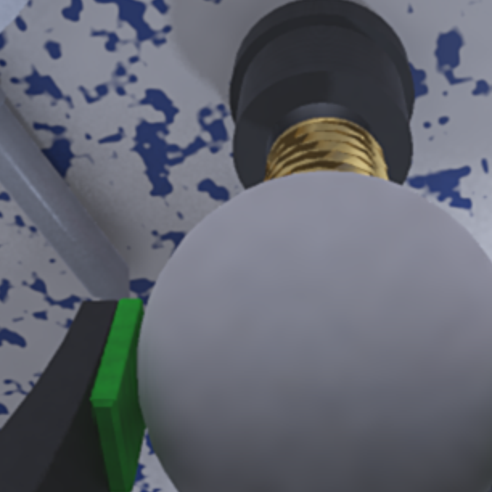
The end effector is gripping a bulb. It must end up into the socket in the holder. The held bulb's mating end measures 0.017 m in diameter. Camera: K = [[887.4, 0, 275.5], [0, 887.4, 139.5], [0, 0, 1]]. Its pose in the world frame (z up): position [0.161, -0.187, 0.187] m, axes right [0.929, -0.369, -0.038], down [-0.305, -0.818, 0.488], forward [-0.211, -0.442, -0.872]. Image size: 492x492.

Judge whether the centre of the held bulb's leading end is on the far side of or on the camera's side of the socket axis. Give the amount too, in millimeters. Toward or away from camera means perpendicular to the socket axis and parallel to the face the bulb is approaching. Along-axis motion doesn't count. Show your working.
Leading end at [325, 168], socket at [322, 153]
Gap along the axis ≈ 14.1 mm
Pushed straight in, it lands at [324, 120]
Its miss has a component of 32.4 px towards the camera
Scale that way ≈ 5.68 px/mm
Offset = 32.4 / 5.68 = 5.7 mm
So: camera's side, 5.7 mm
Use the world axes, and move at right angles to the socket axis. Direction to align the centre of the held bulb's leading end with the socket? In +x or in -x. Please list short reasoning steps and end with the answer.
Move right ≈ -0.5 mm, along [0.94, -0.33, 0.00]
Move away from the camera ≈ 5.7 mm, along [-0.33, -0.94, 0.00]
x: -0.5 × 0.94 + 5.7 × -0.33 = -2.4 mm
So: -x
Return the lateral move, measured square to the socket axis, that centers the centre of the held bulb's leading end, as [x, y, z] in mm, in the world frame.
[-2.3, -5.2, 0.0]
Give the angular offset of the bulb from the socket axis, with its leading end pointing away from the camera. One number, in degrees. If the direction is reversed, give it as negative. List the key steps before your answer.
If it were straight, the bulb would be seen about 31° from end-on
It's seen about 29° from end-on
Its back end leans 31 - 29 = 2° towards the camera, so its leading end points away from the camera
So: +2
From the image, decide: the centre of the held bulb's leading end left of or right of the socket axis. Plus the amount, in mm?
right, 0.5 mm
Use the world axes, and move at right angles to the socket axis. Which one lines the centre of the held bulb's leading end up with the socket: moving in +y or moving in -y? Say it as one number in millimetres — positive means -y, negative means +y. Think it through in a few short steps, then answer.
Move right ≈ -0.5 mm, along [0.94, -0.33, 0.00]
Move away from the camera ≈ 5.7 mm, along [-0.33, -0.94, 0.00]
y: -0.5 × -0.33 + 5.7 × -0.94 = -5.2 mm
So: +5.2
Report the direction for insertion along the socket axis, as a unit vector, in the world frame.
[0.00, 0.00, -1.00]
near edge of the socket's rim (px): [321, 103]
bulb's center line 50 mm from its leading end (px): [330, 446]
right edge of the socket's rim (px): [378, 152]
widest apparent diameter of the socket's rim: 112 px
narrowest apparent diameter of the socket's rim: 97 px
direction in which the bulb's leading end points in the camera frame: [0.04, -0.46, 0.89]
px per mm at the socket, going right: 6.4
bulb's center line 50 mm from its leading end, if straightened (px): [331, 457]
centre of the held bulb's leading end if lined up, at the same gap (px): [322, 203]
